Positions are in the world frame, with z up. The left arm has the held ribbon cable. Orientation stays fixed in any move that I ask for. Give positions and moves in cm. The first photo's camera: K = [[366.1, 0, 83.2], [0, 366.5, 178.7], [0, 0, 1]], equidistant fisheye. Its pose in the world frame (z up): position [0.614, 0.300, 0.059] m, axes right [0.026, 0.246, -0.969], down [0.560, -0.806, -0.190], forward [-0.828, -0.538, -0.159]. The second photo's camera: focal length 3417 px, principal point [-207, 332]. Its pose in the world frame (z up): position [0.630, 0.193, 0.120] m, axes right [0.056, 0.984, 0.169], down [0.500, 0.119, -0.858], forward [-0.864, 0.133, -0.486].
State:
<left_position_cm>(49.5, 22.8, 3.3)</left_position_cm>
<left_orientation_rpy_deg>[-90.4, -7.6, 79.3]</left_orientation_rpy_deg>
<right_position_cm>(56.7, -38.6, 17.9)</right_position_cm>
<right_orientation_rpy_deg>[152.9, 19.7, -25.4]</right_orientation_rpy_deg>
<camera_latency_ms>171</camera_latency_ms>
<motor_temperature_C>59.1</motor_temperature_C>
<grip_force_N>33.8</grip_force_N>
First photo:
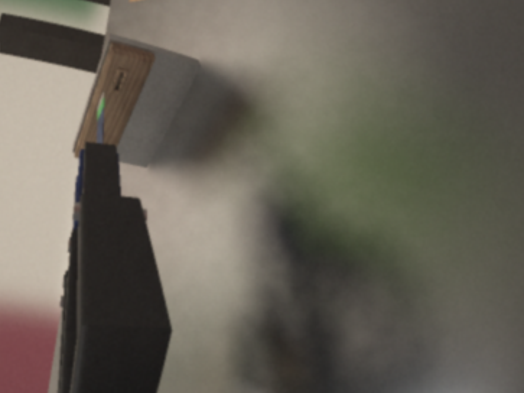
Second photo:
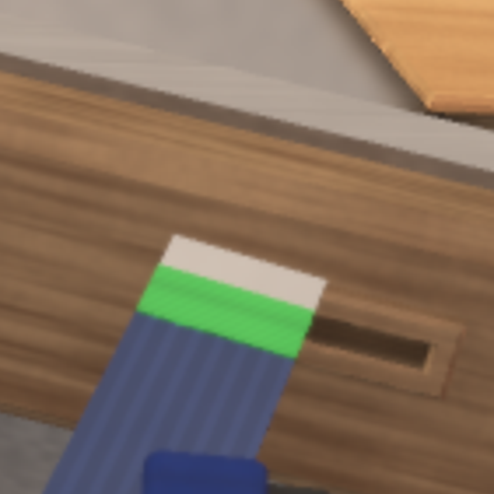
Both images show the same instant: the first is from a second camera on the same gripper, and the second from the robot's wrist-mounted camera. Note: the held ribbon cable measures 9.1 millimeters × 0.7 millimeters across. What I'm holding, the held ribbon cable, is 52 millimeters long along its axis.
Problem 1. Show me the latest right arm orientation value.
[152.9, 19.7, -25.4]
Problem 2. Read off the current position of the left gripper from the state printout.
(49.5, 22.8, 3.3)
